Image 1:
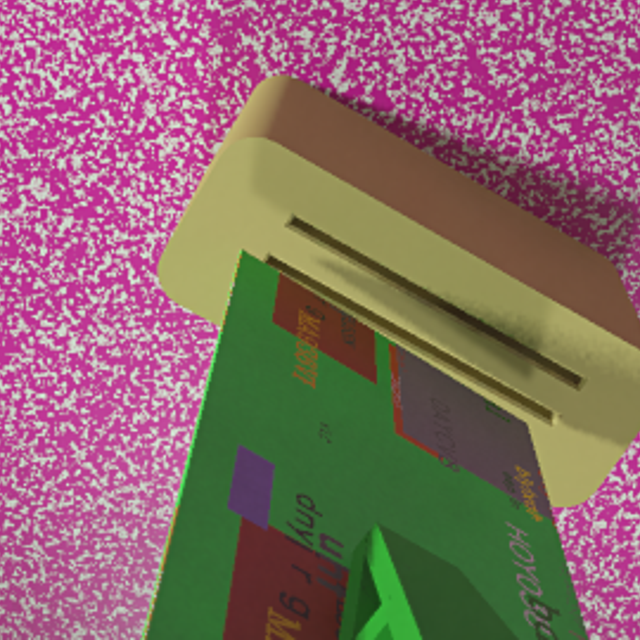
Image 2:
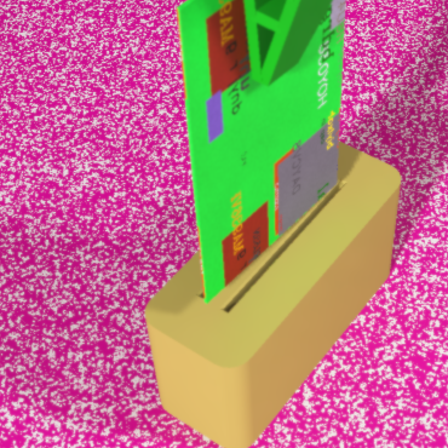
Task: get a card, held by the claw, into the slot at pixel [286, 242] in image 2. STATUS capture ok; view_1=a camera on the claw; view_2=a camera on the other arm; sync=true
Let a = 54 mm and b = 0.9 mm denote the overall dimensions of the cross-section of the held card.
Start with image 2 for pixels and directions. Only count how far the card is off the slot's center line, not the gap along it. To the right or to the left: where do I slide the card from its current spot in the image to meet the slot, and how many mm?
To the right, 3.4 mm
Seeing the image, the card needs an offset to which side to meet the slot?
The right
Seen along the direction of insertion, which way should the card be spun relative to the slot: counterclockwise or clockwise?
It should be spun counterclockwise.
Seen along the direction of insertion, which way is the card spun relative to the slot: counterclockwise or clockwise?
It's spun clockwise.
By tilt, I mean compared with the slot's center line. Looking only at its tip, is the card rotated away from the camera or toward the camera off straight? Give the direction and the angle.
Toward the camera, 2°
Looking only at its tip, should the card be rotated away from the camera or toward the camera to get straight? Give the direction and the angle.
Away from the camera, 2°
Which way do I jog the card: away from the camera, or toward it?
away
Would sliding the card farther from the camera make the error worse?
No
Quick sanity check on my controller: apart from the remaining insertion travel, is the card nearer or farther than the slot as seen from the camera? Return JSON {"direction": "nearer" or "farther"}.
{"direction": "nearer"}
